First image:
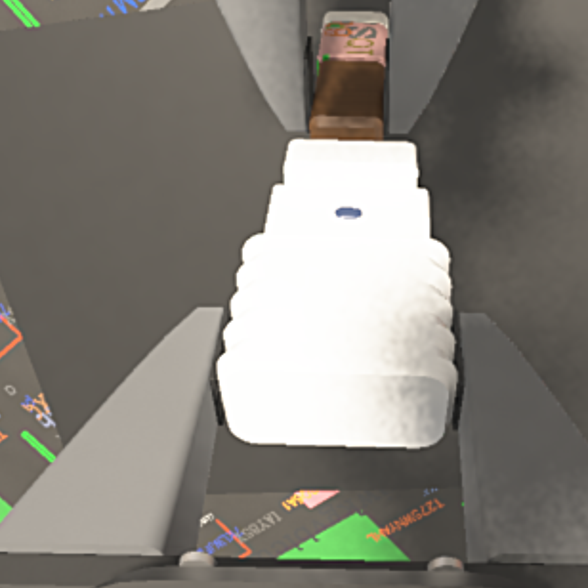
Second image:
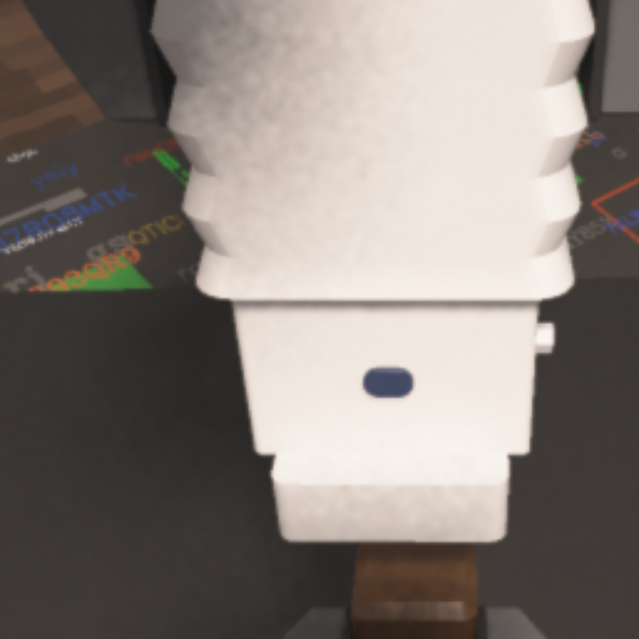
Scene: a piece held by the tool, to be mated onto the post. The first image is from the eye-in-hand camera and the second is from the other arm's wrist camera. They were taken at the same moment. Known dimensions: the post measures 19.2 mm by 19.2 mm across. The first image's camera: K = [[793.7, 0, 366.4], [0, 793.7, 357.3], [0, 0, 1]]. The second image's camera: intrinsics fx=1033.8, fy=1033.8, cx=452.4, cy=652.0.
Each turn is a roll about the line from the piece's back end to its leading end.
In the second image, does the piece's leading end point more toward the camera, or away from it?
Away
